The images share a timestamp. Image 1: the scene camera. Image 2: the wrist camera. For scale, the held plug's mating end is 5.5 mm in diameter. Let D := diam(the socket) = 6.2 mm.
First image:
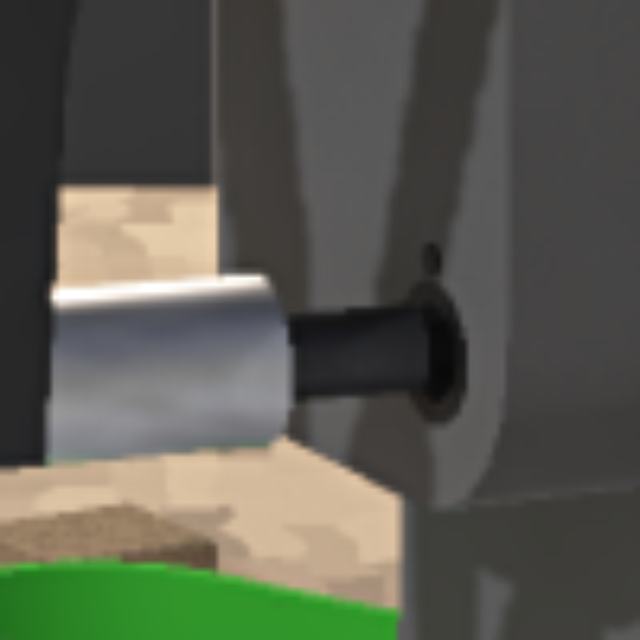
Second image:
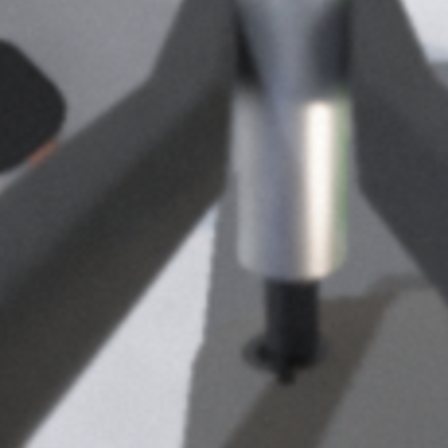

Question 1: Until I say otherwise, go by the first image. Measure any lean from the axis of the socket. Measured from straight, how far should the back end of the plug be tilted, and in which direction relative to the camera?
5°, toward the camera
